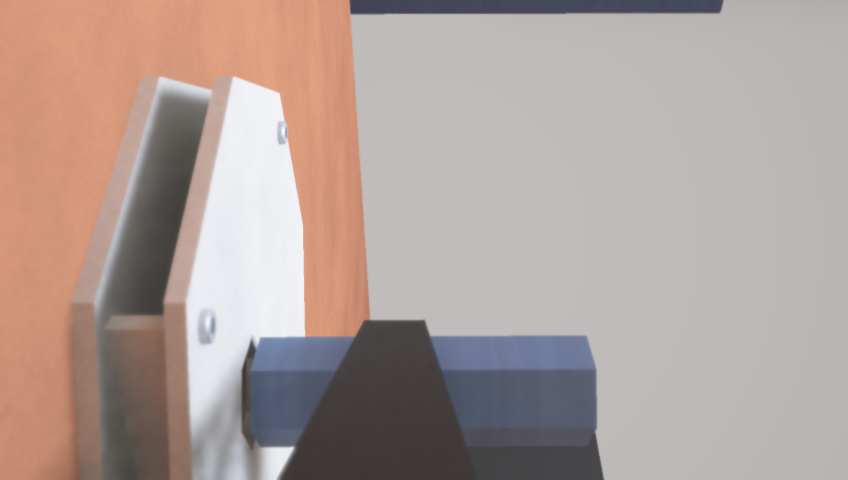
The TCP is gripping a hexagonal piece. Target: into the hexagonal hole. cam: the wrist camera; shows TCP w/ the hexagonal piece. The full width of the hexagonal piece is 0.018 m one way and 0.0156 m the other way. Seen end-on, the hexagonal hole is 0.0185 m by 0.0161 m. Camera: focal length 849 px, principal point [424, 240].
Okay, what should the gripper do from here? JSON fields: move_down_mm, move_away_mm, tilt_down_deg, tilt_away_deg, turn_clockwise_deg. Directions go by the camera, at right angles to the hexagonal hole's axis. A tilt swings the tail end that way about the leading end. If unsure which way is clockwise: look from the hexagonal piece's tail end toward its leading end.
{"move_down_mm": 0.0, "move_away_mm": 0.1, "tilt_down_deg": 0, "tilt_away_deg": 0, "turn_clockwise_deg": 0}
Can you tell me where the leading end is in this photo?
[260, 392]
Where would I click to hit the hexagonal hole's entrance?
[252, 392]
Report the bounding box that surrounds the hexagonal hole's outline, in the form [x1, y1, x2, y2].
[242, 338, 261, 446]
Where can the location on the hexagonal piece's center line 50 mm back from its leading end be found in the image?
[565, 390]
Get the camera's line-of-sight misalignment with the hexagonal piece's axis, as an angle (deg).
79 deg
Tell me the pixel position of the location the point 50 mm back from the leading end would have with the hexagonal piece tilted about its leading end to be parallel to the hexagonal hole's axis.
[565, 391]
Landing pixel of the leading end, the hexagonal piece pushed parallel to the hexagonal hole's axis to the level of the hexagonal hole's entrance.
[252, 392]
